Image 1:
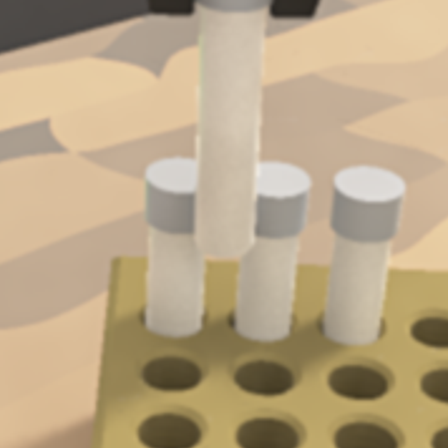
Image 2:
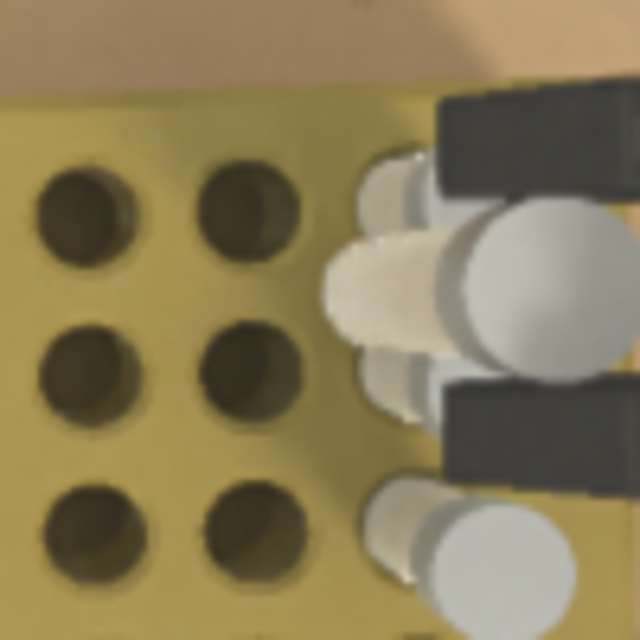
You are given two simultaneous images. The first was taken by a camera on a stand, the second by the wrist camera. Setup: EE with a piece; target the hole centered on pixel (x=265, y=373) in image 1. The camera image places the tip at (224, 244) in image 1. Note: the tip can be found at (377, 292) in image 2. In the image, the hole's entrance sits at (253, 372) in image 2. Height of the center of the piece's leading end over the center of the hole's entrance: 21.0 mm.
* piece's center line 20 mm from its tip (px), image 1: (228, 138)
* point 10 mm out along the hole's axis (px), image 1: (269, 326)
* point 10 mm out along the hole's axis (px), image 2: (271, 378)
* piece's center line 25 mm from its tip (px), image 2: (449, 290)
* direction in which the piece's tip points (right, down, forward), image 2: [0.06, 0.00, 1.00]
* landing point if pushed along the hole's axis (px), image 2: (331, 287)
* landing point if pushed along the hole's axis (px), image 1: (217, 344)

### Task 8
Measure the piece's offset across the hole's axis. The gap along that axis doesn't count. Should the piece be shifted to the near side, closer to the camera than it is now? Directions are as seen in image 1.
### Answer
Yes

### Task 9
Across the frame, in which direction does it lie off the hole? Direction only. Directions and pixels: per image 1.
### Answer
left

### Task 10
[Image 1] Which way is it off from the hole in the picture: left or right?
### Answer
Left

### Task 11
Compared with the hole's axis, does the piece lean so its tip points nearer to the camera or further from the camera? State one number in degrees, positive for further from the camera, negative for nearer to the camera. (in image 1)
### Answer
-0.2

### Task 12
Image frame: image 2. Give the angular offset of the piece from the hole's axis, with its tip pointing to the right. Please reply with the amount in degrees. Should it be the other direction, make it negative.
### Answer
-0.2
